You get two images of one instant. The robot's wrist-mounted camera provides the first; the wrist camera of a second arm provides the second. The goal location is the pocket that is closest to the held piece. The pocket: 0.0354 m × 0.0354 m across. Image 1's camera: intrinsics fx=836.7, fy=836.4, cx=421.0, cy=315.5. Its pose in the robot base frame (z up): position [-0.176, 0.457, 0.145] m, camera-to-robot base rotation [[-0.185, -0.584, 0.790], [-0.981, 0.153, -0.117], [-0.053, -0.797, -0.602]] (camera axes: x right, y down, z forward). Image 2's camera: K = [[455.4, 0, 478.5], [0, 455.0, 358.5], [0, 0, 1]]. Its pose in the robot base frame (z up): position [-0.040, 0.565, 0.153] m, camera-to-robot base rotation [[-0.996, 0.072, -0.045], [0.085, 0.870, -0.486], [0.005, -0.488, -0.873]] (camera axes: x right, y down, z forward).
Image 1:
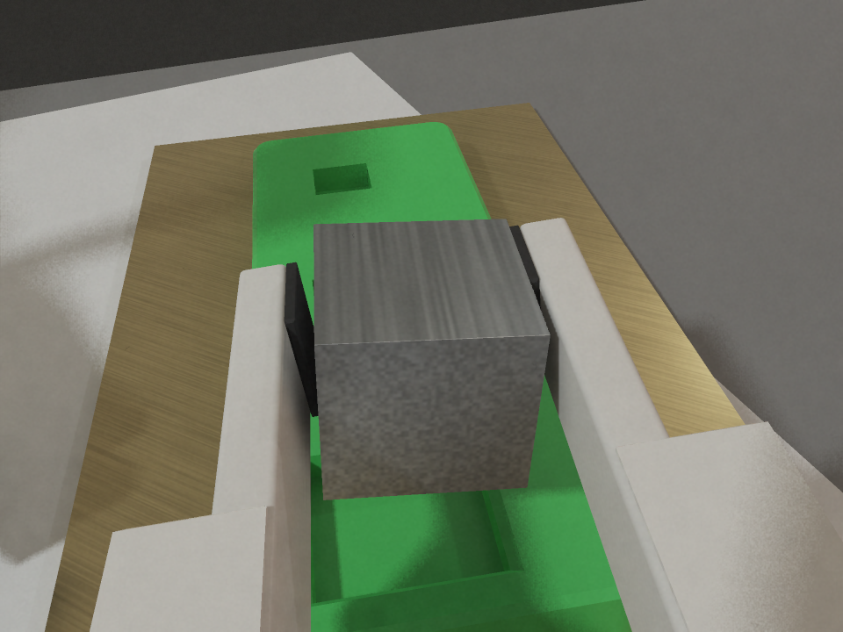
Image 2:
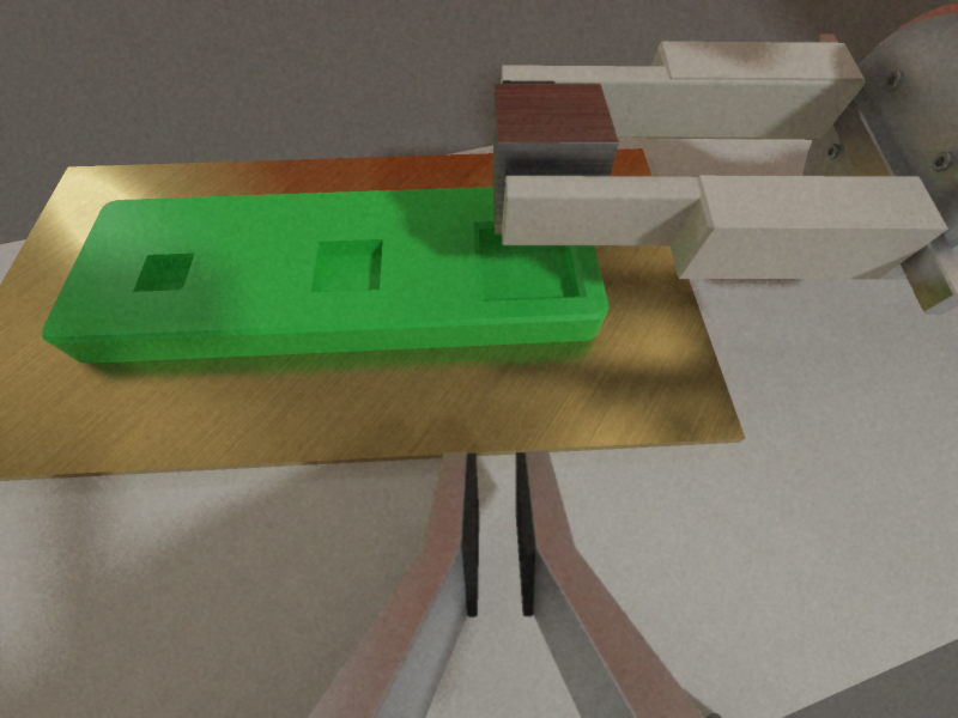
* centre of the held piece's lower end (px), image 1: (416, 423)
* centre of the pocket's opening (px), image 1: (398, 502)
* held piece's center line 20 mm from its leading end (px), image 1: (419, 331)
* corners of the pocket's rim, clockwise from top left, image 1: (302, 450), (470, 425), (510, 563), (311, 596)
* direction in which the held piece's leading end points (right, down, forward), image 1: [-0.03, 0.81, 0.59]
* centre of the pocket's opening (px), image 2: (527, 257)
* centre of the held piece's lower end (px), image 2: (540, 201)
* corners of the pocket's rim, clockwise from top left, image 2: (478, 225), (566, 222), (580, 292), (483, 296)
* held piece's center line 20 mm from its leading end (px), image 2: (548, 146)
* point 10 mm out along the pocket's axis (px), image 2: (530, 238)
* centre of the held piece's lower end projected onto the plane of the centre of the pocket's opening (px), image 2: (533, 248)
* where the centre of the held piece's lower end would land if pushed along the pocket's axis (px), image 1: (423, 510)
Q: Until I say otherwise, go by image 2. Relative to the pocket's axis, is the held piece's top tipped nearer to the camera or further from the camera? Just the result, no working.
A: further
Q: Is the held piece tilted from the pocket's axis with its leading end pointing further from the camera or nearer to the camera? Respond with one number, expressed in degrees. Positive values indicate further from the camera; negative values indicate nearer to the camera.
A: -5
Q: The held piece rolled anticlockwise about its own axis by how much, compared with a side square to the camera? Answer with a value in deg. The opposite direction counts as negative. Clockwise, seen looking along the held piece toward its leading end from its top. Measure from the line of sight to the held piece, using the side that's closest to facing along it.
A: +9
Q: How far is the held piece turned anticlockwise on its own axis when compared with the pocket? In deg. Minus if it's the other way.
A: -3
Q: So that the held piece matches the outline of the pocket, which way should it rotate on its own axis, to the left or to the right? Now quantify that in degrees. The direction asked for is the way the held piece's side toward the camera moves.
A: 3 degrees right
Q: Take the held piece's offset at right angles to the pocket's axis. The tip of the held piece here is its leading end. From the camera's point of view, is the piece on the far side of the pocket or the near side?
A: The far side
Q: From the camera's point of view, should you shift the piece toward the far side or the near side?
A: The near side
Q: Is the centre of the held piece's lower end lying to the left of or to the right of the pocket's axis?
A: right
